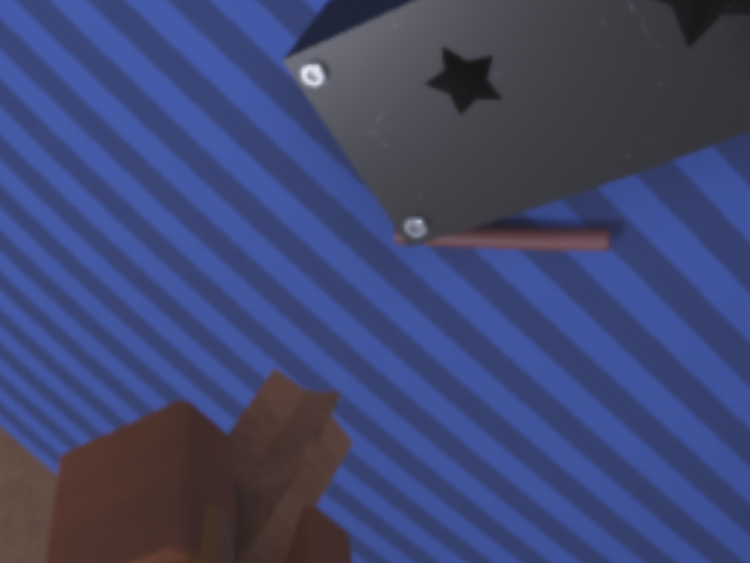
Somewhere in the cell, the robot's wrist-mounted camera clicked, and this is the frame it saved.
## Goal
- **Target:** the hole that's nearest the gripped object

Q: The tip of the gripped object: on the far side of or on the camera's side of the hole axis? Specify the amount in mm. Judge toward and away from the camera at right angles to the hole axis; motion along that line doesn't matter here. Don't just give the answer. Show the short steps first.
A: Tip at (303, 410), hole at (464, 80)
Gap along the axis ≈ 90.4 mm
Pushed straight in, it lands at (460, 81)
Its miss has a component of 2.2 px away from the camera
Scale that way ≈ 4.01 px/mm
Offset = 2.2 / 4.01 = 0.5 mm
Answer: 0.5 mm to the far side
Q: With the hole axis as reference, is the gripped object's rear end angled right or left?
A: left
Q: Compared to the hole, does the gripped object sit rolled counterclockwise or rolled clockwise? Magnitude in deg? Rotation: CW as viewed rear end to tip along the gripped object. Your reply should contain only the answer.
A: 2° clockwise
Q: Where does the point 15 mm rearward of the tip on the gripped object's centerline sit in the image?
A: (255, 484)
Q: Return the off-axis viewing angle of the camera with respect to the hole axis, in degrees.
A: 34
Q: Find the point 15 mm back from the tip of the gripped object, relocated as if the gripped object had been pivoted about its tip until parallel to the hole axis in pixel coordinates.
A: (260, 491)
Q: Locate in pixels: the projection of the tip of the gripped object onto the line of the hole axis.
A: (309, 410)
